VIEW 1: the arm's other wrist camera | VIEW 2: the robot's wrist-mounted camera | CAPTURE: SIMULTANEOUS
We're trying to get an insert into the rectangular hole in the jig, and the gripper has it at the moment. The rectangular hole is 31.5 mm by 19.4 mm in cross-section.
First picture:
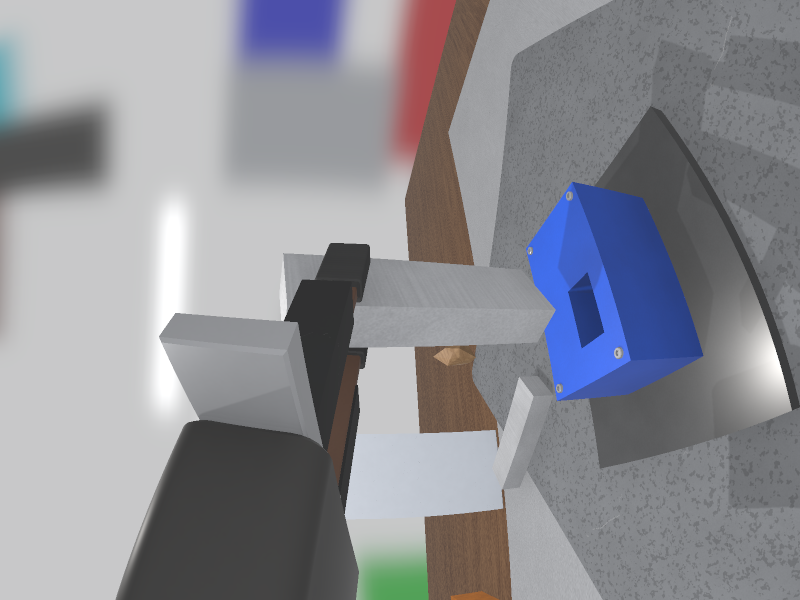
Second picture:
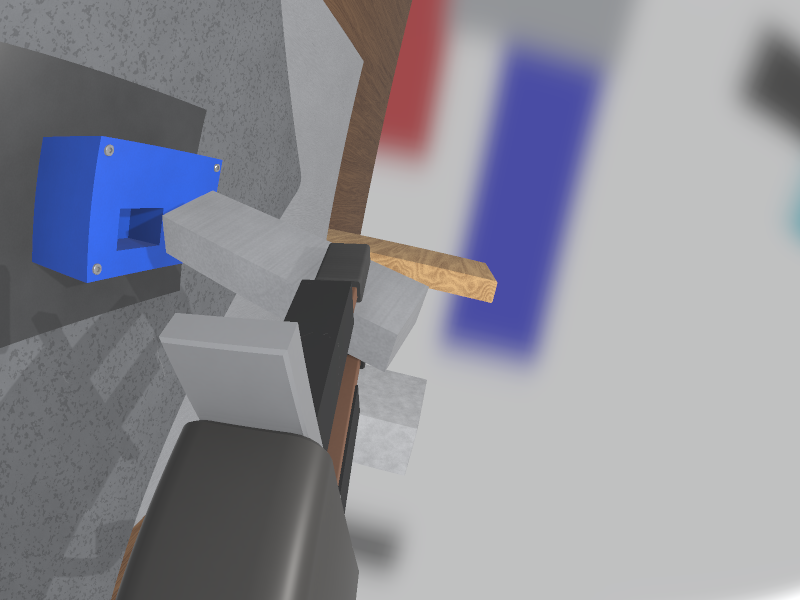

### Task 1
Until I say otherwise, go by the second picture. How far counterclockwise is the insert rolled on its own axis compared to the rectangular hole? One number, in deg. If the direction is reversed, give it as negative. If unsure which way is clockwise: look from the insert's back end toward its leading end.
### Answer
25

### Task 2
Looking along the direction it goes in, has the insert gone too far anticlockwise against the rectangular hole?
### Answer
Yes
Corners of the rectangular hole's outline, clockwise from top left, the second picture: (120, 208), (163, 208), (159, 245), (116, 250)

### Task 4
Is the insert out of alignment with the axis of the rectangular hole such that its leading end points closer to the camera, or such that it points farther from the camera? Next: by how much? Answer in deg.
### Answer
5° farther

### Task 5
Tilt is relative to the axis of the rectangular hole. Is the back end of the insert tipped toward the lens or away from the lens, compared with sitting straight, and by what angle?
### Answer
Toward the lens, 5°
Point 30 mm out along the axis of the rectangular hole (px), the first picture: (531, 308)

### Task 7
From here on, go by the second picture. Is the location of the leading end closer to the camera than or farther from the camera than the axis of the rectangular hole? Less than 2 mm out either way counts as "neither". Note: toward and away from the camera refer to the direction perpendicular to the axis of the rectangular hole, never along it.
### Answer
Farther

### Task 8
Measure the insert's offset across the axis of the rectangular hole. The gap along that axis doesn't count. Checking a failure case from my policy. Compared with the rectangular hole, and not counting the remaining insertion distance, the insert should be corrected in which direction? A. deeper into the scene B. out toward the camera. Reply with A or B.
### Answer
B
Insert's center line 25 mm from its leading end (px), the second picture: (226, 239)
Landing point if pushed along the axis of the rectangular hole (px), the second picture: (150, 213)
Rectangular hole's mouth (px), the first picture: (585, 310)
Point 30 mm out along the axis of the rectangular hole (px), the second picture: (185, 237)
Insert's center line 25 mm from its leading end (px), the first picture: (486, 303)
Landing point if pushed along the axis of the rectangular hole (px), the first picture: (574, 307)
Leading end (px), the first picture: (529, 305)

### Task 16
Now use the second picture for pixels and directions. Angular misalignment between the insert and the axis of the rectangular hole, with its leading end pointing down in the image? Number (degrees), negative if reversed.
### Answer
-11
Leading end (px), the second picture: (189, 220)
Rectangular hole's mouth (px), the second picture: (140, 228)
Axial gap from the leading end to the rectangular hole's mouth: 26.6 mm
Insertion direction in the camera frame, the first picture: [0.99, 0.04, 0.16]

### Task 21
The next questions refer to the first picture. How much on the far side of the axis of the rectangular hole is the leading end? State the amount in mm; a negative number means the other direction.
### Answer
9.0

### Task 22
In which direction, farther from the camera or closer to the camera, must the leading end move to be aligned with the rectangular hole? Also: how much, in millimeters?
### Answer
9.0 mm closer

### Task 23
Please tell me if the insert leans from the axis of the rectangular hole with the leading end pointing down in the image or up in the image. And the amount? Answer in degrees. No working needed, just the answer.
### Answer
1° up
